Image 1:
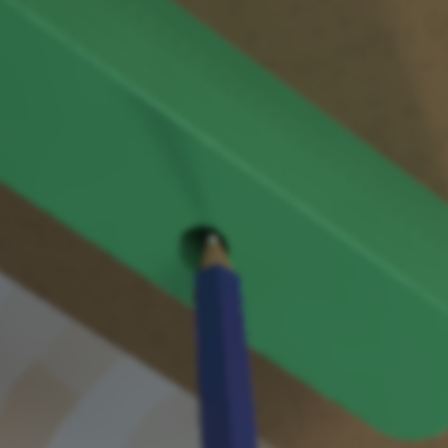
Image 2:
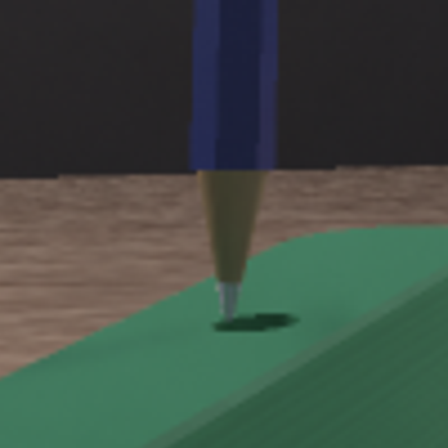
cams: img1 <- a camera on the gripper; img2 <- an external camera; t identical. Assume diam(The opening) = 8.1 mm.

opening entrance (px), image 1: (202, 249)
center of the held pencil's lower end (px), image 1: (212, 237)
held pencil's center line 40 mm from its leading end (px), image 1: (224, 394)
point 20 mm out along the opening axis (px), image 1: (187, 303)
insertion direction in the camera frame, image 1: [0.00, -0.46, 0.89]
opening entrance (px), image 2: (255, 323)
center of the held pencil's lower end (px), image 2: (228, 320)
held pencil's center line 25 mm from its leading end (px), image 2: (235, 45)
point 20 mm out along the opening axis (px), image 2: (236, 103)
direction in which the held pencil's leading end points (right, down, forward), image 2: [-0.02, 1.00, 0.05]
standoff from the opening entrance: 0.2 mm
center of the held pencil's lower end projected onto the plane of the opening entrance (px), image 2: (228, 323)
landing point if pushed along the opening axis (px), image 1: (212, 236)
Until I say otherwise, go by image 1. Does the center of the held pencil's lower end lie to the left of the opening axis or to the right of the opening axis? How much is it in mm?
right, 0.9 mm
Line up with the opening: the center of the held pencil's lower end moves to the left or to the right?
left
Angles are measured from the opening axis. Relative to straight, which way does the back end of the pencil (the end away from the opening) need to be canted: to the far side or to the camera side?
Camera side
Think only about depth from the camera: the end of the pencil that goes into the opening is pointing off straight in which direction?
Toward the camera
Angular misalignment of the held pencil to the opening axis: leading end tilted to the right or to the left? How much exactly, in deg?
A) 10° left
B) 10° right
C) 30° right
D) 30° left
A
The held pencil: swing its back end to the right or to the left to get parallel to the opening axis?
left
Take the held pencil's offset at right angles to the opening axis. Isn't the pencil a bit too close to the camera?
Yes
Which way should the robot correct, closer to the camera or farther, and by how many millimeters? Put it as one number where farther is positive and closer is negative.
+2.5 mm
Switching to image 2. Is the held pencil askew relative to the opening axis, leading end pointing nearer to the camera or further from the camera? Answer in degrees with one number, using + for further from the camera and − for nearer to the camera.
-9
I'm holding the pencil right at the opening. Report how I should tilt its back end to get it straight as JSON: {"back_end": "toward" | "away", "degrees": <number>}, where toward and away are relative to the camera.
{"back_end": "toward", "degrees": 9}
